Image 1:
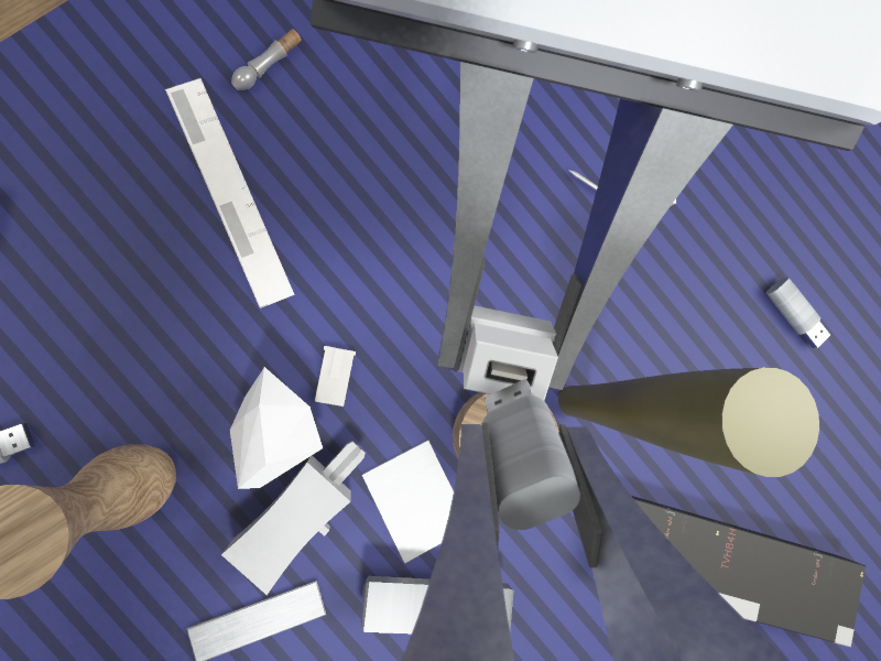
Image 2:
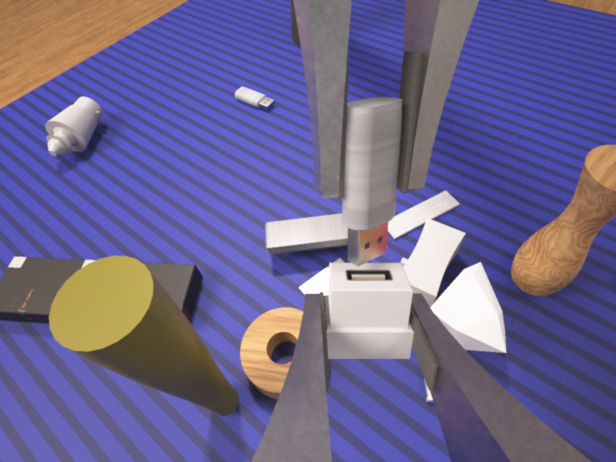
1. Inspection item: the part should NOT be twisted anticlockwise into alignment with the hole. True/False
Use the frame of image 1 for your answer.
True

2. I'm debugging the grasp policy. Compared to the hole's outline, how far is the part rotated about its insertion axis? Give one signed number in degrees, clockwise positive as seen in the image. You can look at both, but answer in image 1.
-39°

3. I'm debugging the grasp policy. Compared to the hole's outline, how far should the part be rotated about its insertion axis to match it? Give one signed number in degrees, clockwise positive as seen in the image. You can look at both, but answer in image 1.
39°

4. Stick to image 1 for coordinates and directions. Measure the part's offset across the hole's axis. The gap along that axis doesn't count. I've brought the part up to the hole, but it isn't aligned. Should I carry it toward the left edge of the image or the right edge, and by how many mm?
The right edge, 1.6 mm

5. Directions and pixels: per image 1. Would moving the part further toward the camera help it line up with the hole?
Yes

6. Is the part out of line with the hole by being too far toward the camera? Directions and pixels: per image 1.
No

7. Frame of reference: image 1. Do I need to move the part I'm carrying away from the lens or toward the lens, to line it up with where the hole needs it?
I need to move it toward the lens.

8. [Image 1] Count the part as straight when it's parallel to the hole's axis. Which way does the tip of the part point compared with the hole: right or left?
Left

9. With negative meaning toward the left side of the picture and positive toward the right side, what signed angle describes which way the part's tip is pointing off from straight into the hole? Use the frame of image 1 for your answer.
-2°

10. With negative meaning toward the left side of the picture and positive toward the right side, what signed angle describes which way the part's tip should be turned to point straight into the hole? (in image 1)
+2°

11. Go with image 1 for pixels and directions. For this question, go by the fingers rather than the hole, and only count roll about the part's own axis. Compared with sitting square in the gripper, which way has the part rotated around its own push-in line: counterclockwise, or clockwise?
It has rotated counterclockwise, by 28 degrees.

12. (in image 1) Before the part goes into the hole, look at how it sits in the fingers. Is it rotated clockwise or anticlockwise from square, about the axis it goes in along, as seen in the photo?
It's rotated anticlockwise from square.

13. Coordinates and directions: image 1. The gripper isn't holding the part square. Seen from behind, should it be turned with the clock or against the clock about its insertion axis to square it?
It should be turned with the clock.
